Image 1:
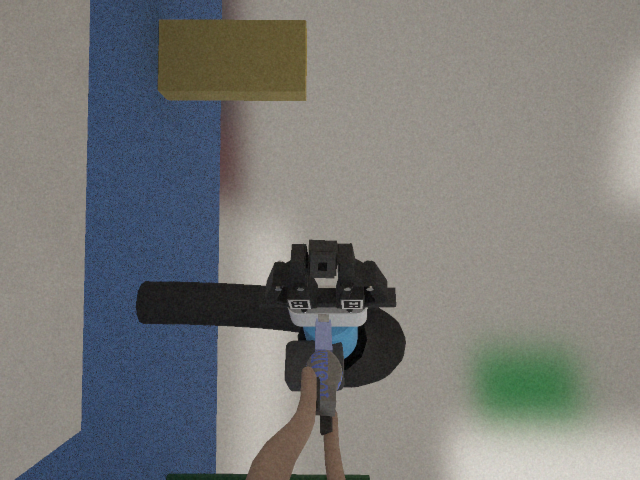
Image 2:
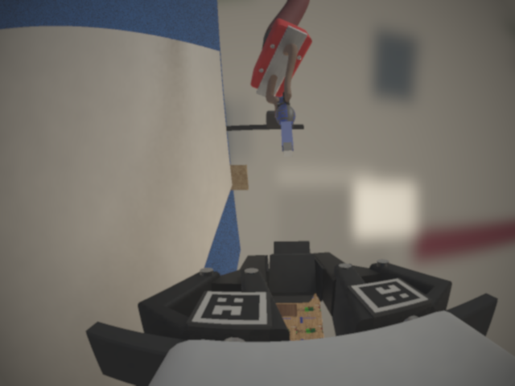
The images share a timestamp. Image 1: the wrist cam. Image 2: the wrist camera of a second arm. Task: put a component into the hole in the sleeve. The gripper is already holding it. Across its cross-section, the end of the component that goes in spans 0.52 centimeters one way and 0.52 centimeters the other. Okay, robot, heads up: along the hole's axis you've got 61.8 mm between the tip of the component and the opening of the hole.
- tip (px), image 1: [323, 318]
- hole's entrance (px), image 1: [322, 266]
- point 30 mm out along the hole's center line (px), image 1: [322, 287]
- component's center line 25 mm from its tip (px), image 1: [323, 346]
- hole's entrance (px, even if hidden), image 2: [291, 248]
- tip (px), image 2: [288, 153]
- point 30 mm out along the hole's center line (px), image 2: [289, 196]
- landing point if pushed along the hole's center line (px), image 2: [291, 247]
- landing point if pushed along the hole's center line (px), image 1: [322, 268]
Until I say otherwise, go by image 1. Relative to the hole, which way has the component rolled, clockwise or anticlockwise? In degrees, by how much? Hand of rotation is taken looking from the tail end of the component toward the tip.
Can't tell exactly from this view: probably between 26.0° clockwise and 4.0° anticlockwise. A closer look or another angle would help.
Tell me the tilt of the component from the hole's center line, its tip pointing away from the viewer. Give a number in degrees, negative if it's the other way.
0.0
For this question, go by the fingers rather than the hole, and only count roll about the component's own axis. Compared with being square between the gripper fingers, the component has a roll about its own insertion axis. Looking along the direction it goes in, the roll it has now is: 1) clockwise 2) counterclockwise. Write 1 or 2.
1
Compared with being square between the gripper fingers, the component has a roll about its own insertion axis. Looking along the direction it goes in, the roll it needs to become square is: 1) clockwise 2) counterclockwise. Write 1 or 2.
2
